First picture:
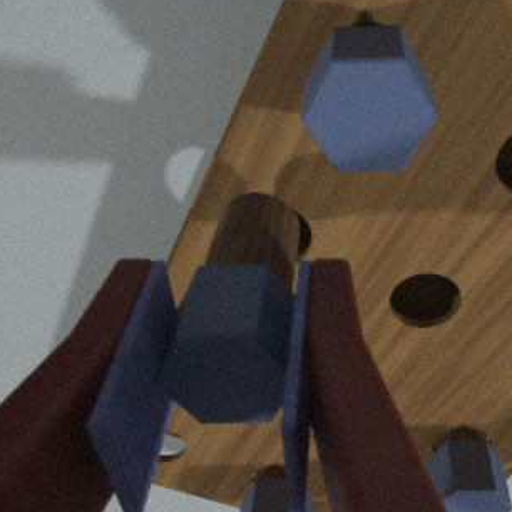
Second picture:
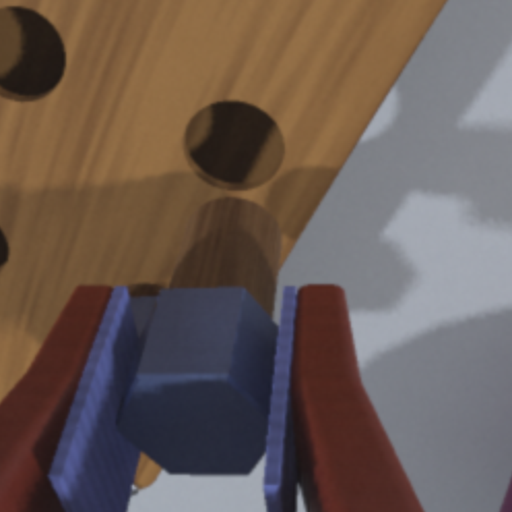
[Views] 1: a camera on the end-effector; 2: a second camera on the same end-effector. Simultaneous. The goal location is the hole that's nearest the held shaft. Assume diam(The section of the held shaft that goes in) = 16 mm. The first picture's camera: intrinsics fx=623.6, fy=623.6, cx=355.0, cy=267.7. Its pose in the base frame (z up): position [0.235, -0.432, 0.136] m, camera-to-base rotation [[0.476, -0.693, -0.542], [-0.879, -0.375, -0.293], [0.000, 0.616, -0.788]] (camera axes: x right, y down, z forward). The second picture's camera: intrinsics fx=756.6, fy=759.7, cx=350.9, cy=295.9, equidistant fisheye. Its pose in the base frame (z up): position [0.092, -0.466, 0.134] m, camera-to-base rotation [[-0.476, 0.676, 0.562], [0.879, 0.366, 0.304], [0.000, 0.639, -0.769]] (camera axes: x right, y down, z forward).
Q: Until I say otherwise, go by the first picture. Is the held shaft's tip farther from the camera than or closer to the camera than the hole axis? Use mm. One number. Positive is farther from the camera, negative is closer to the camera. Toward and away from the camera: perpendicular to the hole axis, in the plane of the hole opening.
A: -10
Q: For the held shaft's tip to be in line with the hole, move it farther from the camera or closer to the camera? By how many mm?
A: Farther, 10 mm
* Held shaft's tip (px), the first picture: (259, 227)
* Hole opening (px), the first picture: (273, 236)
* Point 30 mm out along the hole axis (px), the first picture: (256, 329)
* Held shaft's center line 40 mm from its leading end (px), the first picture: (226, 379)
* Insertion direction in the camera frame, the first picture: [0.00, -0.62, 0.79]
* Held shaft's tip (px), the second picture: (233, 238)
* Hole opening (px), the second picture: (233, 147)
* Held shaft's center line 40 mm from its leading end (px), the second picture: (196, 425)
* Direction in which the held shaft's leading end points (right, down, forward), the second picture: [0.00, -0.64, 0.77]
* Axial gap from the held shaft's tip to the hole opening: 12 mm
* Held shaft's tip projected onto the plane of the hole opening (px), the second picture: (242, 199)
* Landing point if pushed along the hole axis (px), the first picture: (266, 196)
